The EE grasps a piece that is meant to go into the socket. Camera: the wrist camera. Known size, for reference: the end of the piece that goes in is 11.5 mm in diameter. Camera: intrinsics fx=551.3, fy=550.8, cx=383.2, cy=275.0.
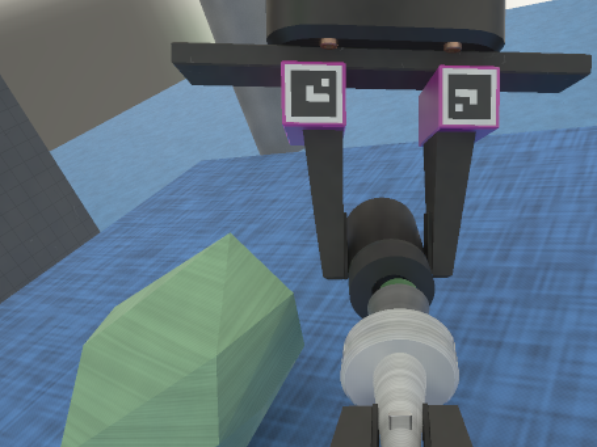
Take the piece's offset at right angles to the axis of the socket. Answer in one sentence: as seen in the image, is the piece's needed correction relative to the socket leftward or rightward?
Its needed correction is leftward.

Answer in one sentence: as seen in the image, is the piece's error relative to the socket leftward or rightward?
Its error is rightward.

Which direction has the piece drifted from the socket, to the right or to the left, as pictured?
It has drifted to the right.

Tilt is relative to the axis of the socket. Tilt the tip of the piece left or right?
Left

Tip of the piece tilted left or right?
Right

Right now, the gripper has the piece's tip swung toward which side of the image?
Right
